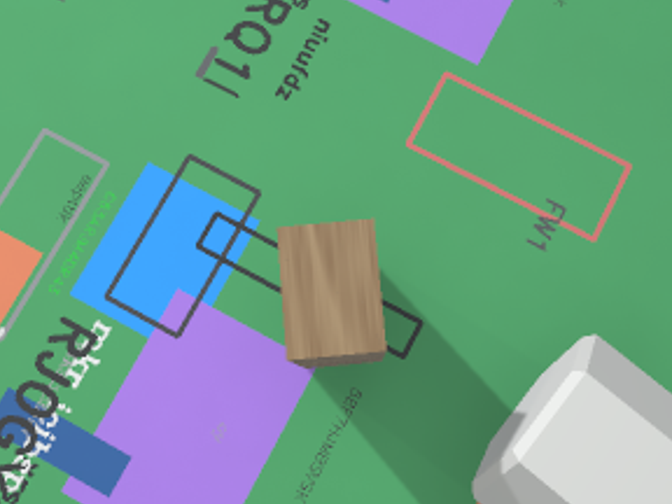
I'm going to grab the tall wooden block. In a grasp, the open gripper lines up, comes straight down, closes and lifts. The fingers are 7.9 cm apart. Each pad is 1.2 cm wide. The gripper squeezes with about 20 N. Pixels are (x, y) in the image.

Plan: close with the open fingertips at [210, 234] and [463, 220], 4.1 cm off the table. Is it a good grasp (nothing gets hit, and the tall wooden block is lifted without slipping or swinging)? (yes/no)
no
